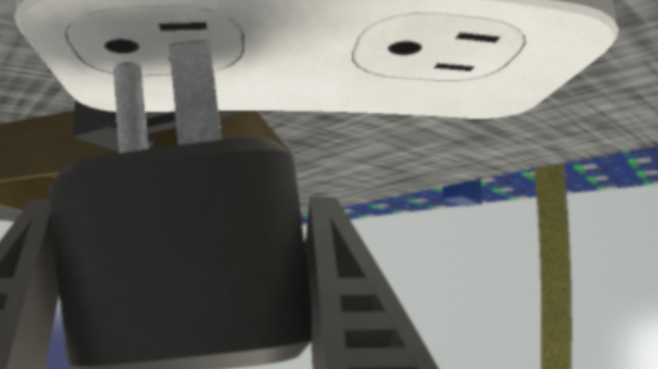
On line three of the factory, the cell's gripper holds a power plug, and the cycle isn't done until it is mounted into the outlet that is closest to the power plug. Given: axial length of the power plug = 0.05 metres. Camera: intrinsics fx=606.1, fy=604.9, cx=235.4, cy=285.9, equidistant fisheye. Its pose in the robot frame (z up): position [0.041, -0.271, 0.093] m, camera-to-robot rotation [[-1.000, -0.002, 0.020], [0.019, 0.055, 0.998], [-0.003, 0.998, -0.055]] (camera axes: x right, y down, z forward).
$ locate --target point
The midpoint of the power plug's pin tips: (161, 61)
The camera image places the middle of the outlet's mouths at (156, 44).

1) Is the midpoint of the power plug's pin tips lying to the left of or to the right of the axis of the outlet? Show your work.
Tip at (161, 61), outlet at (156, 44)
Gap along the axis ≈ 3.1 mm
Pushed straight in, it lands at (162, 44)
Its miss has a component of 6.3 px to the right
Scale that way ≈ 5.99 px/mm
Offset = 6.3 / 5.99 = 1.1 mm
Answer: Right
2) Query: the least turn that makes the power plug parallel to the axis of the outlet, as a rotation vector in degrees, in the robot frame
[3, 7, 0]
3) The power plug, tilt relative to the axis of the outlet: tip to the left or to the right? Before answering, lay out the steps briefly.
Tip at (161, 61)
30 mm back along its center line: (179, 239)
If it were straight, that would be at (156, 239)
The difference has a component of 23.4 px to the right
At about 6.4 px/mm, that's 23.4 / 6.4 = 3.7 mm
Its rear end leans asin(3.7 / 30) = 7° that way, so its tip points to the left
Answer: Left
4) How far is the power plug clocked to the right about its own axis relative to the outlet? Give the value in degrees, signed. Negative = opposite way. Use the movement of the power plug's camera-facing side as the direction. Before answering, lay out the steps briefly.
Across its tip, its midline runs from (113, 68) to (211, 54)
Matched to the outlet, that would run from (113, 68) to (211, 54)
So it's rolled about 0°
Answer: 0
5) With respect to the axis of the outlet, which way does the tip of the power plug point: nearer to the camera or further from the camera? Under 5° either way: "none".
none
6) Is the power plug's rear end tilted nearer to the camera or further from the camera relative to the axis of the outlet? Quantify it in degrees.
Further, 2°
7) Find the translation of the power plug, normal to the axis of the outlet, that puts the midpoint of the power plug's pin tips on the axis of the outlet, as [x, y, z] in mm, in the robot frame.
[1.1, 0.0, 0.0]
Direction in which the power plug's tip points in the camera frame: [-0.11, -0.99, 0.00]
